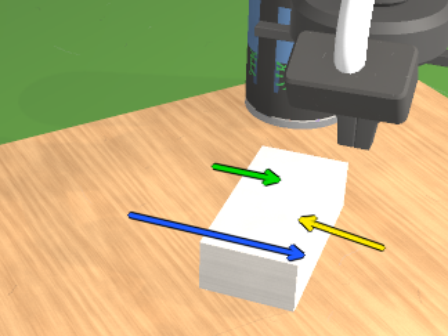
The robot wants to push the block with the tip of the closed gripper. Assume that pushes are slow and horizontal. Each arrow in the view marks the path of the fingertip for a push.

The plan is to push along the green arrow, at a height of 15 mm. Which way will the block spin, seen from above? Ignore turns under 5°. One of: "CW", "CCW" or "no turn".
CW
